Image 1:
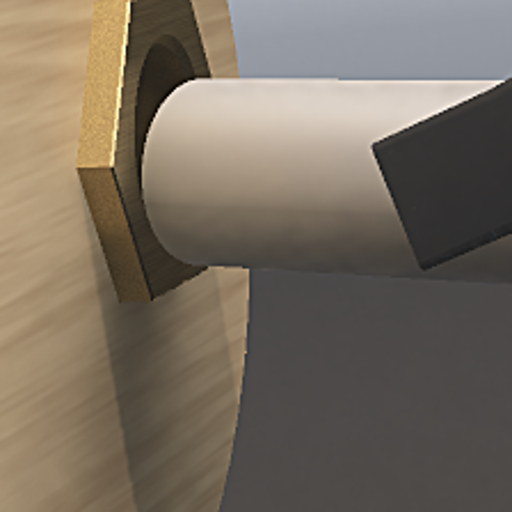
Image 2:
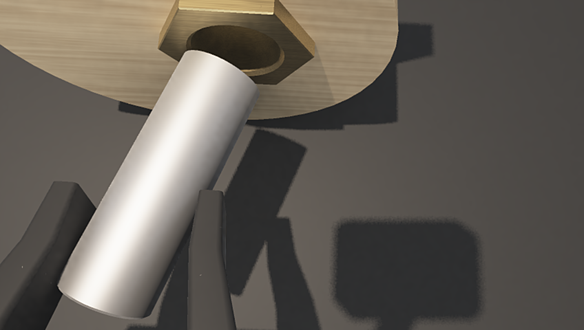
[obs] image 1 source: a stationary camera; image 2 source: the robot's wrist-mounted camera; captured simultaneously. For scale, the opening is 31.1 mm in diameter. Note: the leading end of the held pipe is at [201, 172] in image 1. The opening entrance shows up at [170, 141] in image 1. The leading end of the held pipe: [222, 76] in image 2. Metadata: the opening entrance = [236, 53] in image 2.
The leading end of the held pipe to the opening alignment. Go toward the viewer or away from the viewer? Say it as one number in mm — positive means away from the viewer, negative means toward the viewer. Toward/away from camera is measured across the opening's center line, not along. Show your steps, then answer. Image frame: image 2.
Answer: Image 2: tip at [222, 76], opening at [236, 53]
Image 1: tip at [201, 172], opening at [170, 141]
Let g be the gap along the axis, d the offset away from image 2's camera, and s the offset to the right in image 2
s ≈ -4.1 mm
In image 2 it looks 8.5 mm out along the axis: 0.87 g + 0.49 d + 0.01 s = 8.5
In image 1 it looks 5.2 mm across the axis (down is positive): 1.0 d + 0.06 s = 5.2
Solving: g = 6.7 mm, d = 5.4 mm
Answer: -5.4

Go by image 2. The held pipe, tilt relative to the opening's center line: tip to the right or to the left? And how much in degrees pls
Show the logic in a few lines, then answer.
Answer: Tip at [222, 76]
50 mm back along its center line: [154, 204]
If it were straight, that would be at [208, 217]
The difference has a component of 55.5 px to the left
At about 3.16 px/mm, that's 55.5 / 3.16 = 17.6 mm
Its rear end leans asin(17.6 / 50) = 21° that way, so its tip points to the right
Answer: 21° right

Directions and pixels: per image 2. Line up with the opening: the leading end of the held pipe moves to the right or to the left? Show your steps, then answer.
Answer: Tip at [222, 76], opening at [236, 53]
Gap along the axis ≈ 6.7 mm
Pushed straight in, it lands at [223, 59]
Its miss has a component of 11.6 px to the left
Scale that way ≈ 2.87 px/mm
Offset = 11.6 / 2.87 = 4.0 mm
Answer: right
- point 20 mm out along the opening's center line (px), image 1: [286, 135]
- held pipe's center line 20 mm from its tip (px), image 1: [298, 175]
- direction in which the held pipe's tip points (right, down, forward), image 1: [-0.73, -0.18, 0.66]
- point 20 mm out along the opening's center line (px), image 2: [231, 107]
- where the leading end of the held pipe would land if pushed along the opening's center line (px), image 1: [162, 174]
